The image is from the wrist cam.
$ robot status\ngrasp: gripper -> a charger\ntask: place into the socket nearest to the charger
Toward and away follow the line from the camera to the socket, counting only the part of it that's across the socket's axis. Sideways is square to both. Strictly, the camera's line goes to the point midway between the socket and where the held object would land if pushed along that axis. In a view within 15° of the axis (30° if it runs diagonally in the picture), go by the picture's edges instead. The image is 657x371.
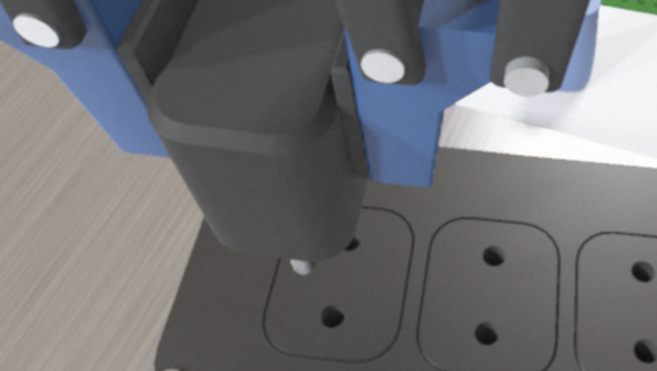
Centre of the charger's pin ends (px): (317, 219)
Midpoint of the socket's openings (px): (341, 277)
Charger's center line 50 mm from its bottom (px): (266, 40)
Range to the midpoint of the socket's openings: 16.3 cm
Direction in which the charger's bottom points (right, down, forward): [-0.03, 0.53, 0.85]
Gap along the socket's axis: 30.8 mm
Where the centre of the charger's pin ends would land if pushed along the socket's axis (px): (339, 285)
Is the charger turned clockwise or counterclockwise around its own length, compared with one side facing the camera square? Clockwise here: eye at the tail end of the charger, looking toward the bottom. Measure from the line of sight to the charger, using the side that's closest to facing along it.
Clockwise
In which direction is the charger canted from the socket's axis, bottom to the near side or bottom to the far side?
Far side
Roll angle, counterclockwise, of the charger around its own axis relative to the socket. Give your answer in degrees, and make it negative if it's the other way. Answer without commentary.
-1.1
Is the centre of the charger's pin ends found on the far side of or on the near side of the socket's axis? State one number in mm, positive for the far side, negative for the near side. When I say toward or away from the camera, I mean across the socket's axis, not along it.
-1.7
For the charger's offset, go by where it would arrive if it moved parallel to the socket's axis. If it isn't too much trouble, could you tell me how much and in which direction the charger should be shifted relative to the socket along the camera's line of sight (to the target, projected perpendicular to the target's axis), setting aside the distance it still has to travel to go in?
1.7 mm away from the camera
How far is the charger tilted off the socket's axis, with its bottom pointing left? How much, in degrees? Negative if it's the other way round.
1.2
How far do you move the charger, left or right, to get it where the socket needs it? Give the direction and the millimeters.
1.0 mm right
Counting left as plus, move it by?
-1.0 mm
